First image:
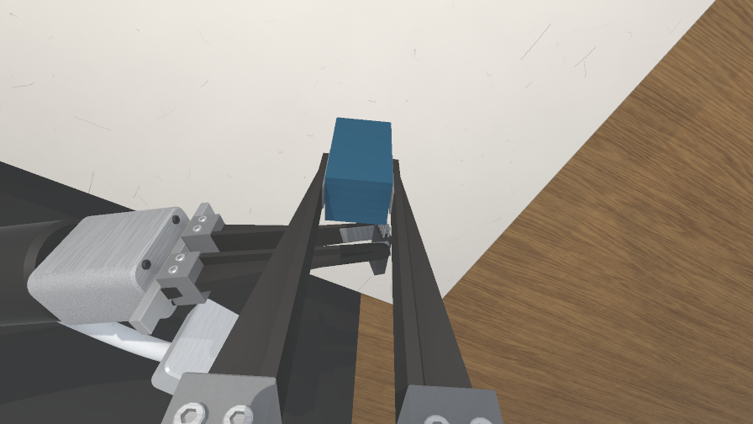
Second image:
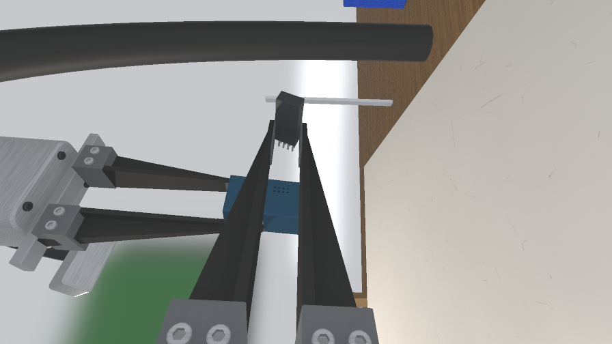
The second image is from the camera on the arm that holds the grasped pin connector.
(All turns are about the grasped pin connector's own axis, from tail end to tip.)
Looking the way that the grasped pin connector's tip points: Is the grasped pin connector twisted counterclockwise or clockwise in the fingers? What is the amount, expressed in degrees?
Clockwise, 20°
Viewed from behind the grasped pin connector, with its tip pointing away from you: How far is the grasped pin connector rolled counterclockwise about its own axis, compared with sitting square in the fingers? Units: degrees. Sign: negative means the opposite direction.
-20
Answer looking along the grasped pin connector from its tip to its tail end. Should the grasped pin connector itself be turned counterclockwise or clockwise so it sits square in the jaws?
Clockwise
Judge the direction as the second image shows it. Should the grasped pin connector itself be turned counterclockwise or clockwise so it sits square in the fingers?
Counterclockwise
